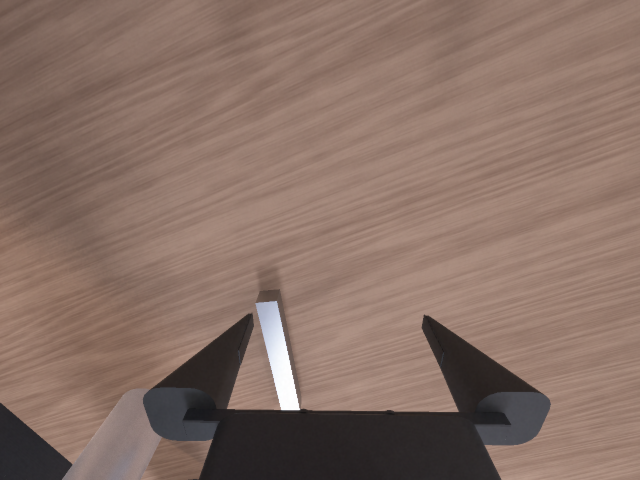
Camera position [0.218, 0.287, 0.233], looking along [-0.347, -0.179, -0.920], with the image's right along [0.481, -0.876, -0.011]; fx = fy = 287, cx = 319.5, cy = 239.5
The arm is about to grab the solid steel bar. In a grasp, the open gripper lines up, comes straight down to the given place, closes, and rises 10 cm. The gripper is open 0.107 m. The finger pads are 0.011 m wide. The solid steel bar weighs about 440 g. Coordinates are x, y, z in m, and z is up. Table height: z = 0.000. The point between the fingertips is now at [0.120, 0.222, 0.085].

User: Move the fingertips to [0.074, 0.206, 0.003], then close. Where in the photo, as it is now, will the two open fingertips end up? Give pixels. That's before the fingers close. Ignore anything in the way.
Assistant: [269, 304] and [380, 305]

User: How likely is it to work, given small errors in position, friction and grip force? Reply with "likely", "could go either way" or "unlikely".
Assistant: unlikely

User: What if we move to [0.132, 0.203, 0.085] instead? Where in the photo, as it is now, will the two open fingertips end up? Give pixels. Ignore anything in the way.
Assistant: [289, 317] and [460, 319]

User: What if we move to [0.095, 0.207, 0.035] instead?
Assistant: [272, 308] and [400, 309]

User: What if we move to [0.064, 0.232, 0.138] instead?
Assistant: [171, 451] and [375, 454]

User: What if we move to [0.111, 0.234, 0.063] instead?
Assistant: [240, 301] and [391, 302]
